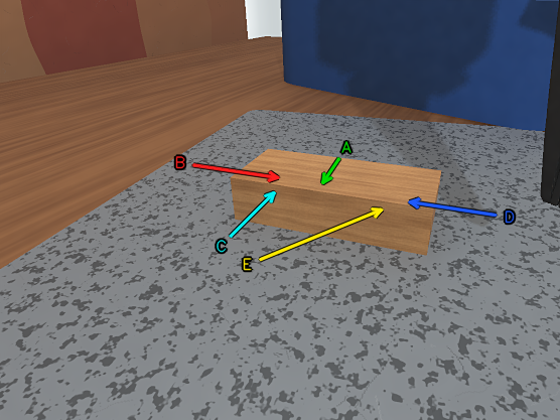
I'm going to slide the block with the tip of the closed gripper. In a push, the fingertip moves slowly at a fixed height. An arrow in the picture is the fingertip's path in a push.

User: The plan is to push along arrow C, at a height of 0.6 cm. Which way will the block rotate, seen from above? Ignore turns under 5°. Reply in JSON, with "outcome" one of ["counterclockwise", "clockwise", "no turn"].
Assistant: {"outcome": "clockwise"}
